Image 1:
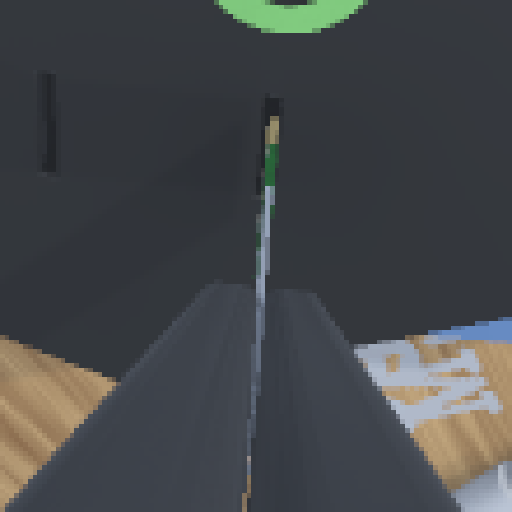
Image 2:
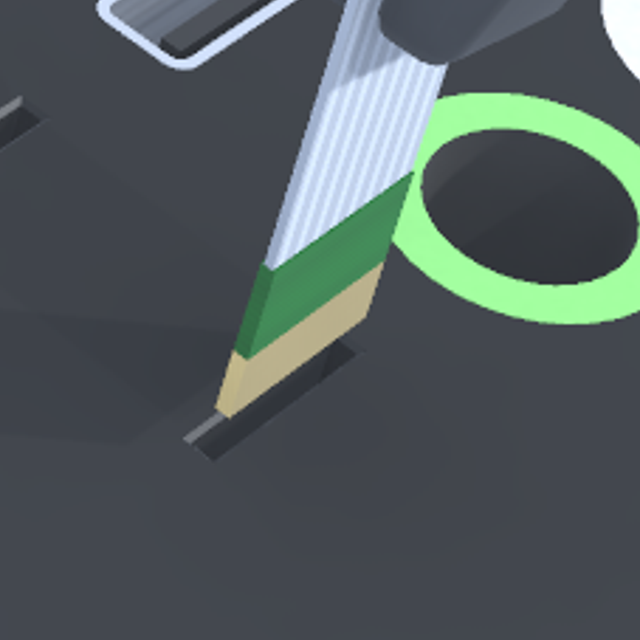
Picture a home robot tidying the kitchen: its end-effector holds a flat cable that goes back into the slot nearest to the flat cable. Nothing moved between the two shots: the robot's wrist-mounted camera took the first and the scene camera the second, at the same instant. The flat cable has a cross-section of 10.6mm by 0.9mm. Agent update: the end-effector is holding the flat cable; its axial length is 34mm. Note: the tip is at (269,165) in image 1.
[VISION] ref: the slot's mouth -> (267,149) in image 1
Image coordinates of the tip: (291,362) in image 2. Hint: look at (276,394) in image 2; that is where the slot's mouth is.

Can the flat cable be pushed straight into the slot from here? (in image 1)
Yes. It's lined up and straight, so slide it straight in.
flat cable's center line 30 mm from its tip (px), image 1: (252,394)
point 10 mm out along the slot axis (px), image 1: (262,216)
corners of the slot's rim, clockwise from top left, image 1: (265,98), (281,99), (270,198), (255,196)
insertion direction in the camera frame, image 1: [0.03, -0.74, 0.68]
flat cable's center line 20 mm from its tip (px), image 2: (389,62)
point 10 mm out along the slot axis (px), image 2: (322,251)
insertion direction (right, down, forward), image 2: [-0.11, 0.71, 0.69]
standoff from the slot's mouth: 2.5 mm
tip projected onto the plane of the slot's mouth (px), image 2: (279,397)
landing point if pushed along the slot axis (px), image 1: (270,149)
